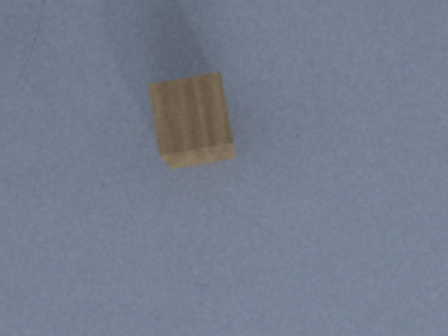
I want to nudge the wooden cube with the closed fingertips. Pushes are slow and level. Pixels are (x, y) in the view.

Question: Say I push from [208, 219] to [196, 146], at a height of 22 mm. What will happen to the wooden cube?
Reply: It slides along with almost no turn.
